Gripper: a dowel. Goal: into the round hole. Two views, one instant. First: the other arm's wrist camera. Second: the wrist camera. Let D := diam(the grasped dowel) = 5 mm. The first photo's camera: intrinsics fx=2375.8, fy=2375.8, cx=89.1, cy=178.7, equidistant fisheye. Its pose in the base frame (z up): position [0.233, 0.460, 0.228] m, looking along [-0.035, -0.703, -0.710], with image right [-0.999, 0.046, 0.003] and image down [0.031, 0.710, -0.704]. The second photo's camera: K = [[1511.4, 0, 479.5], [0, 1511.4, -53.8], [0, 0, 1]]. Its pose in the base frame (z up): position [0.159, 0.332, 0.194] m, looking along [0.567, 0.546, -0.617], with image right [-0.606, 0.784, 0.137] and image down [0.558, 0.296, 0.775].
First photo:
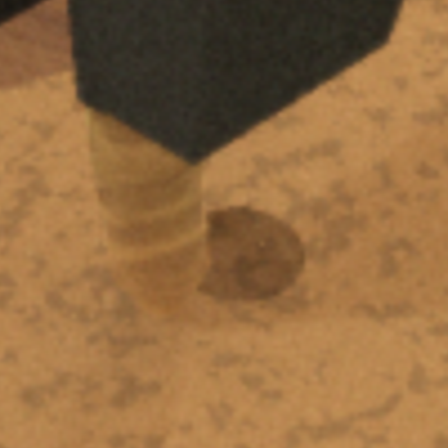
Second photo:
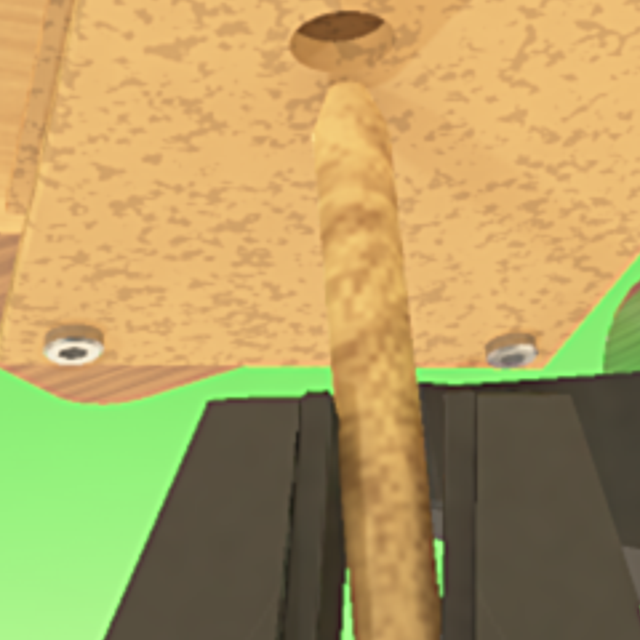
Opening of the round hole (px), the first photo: (239, 253)
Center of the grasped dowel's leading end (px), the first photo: (164, 295)
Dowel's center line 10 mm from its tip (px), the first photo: (147, 167)
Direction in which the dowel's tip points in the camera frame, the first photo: [0.11, 0.64, 0.76]
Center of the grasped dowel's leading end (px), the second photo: (347, 90)
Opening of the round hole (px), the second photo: (342, 42)
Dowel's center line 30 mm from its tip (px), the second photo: (393, 581)
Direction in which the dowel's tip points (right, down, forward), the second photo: [-0.13, -0.86, 0.50]
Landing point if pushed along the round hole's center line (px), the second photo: (346, 86)
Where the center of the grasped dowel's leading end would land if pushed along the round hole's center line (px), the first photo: (164, 300)
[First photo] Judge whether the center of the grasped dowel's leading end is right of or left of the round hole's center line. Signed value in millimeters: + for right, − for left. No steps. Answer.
-3.6
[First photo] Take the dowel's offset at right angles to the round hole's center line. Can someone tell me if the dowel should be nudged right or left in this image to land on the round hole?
It should be nudged right.
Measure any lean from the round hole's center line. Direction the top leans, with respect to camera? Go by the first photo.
Toward the camera.
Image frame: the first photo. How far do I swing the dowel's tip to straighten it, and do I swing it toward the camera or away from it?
5°, toward the camera
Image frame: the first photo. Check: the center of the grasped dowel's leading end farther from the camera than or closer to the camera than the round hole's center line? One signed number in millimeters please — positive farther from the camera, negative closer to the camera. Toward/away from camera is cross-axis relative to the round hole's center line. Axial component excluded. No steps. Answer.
-3.4
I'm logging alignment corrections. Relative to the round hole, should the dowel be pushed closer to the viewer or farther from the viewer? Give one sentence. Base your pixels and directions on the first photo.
It should be pushed farther from the viewer.
